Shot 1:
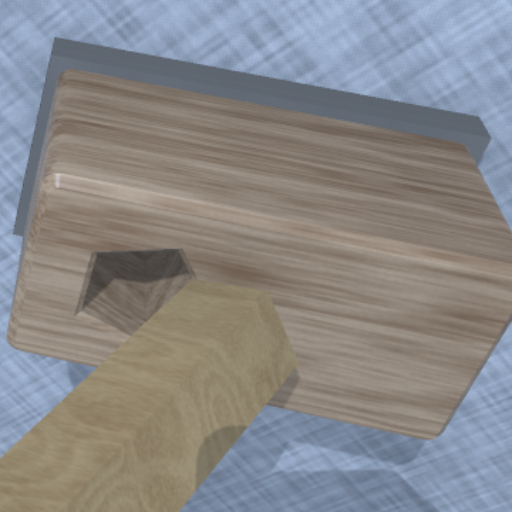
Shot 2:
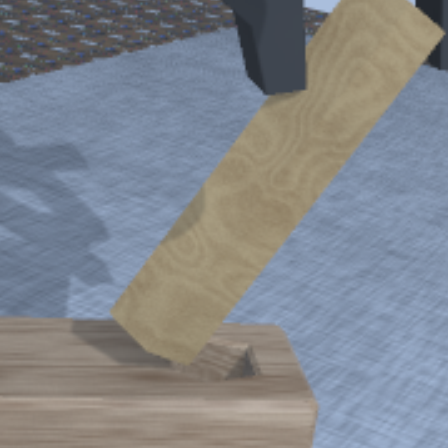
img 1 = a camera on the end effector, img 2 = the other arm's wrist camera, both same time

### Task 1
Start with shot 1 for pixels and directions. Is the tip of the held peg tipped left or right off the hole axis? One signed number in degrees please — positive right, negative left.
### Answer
29
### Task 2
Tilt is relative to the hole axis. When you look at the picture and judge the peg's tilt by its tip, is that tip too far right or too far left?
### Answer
The tip is too far right.
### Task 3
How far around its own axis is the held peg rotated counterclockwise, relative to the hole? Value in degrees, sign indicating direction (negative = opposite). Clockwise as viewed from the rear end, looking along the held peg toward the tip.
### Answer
6
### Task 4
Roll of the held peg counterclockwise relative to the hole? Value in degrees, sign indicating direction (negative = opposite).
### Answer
6
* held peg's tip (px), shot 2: (149,334)
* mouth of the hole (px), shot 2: (211,357)
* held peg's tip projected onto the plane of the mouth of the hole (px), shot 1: (231,305)
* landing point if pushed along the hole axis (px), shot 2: (147,361)
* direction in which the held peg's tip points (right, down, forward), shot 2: [-0.61, 0.76, 0.23]
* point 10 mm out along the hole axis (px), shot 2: (217,314)
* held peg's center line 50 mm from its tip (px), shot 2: (300,134)
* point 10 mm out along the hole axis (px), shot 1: (141,340)
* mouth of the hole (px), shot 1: (141,297)
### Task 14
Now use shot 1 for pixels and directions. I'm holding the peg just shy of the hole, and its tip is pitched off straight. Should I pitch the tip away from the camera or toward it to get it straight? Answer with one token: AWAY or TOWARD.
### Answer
TOWARD
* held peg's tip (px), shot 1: (234,332)
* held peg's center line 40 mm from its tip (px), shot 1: (91,485)
